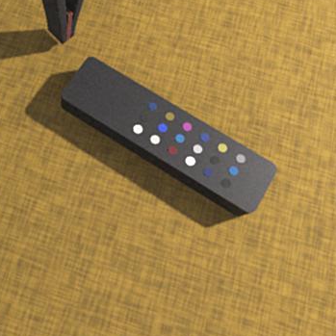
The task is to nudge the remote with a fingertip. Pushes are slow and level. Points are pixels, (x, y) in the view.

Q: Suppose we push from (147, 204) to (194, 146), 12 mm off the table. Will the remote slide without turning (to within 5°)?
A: No.
